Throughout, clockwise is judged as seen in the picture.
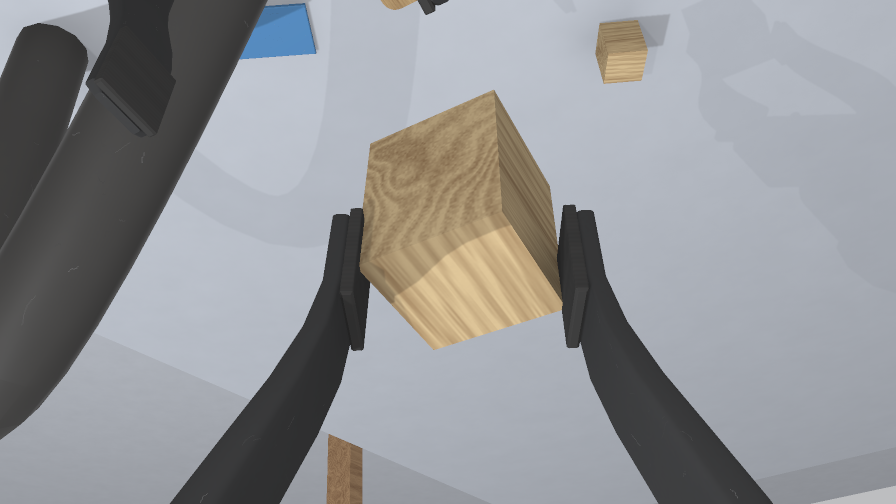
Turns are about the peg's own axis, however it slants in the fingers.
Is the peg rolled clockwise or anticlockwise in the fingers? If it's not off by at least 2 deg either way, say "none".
anticlockwise
